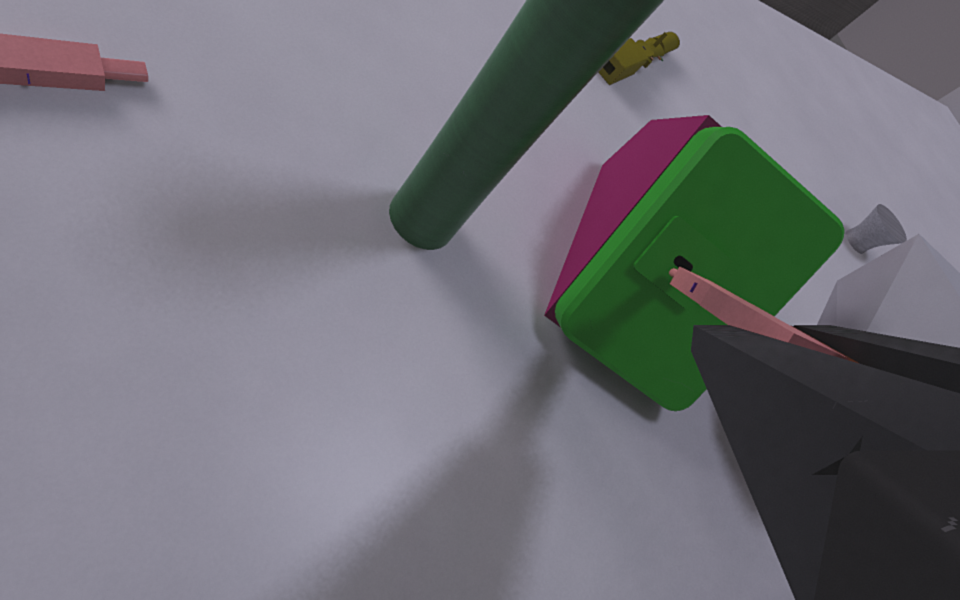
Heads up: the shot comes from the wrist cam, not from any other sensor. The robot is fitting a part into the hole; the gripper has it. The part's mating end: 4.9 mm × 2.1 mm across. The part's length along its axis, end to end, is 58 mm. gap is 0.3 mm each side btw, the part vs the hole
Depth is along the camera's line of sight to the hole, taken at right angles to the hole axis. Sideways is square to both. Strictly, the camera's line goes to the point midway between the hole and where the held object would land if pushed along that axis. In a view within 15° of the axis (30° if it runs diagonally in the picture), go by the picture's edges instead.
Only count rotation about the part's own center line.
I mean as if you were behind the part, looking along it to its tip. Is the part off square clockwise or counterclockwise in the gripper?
Clockwise
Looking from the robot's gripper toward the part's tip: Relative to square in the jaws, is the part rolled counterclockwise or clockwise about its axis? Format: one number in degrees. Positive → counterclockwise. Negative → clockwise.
-24
